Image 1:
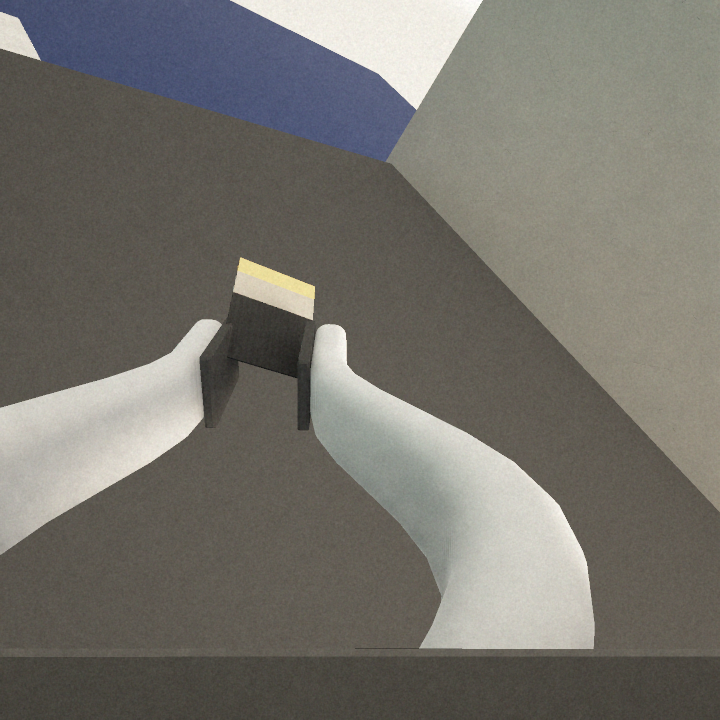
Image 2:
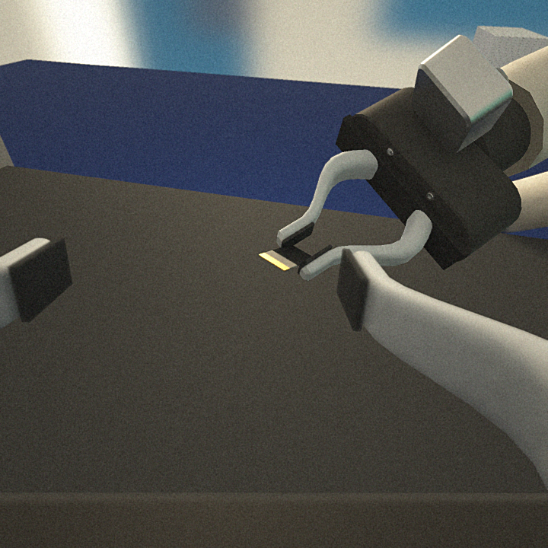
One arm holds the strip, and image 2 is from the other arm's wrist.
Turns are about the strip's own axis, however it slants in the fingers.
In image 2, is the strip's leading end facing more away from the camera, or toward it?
Toward
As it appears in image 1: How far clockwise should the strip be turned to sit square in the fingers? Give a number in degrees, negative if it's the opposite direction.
-27
